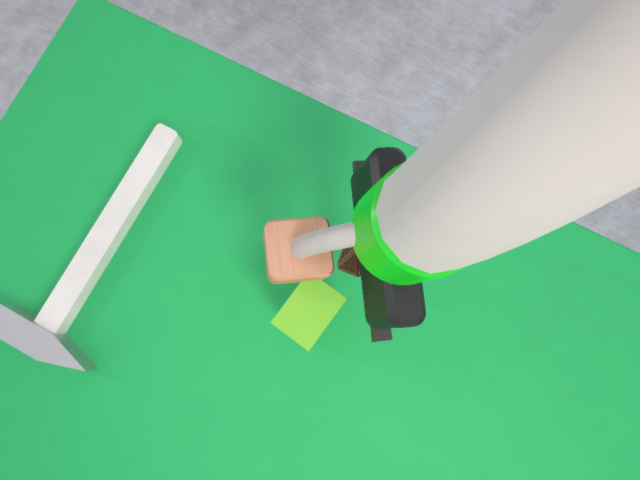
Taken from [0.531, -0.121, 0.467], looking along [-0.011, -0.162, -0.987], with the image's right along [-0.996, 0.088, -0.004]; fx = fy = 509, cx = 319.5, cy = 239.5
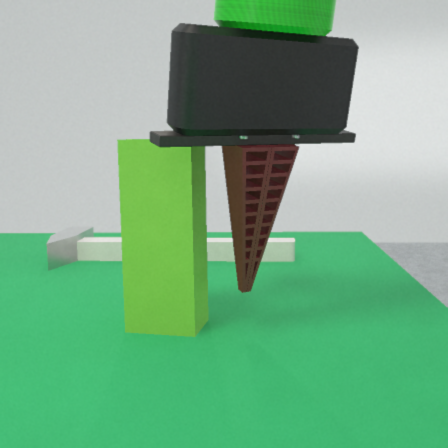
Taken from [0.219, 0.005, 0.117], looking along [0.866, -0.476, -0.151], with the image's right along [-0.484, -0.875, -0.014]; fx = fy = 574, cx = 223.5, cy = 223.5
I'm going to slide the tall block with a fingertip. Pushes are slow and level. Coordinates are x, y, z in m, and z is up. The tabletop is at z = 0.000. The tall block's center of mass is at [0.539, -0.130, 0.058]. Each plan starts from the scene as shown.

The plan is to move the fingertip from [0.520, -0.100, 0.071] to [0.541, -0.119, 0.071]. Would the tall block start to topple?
Yes.

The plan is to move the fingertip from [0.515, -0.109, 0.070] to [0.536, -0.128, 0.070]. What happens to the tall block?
It starts to tip over.
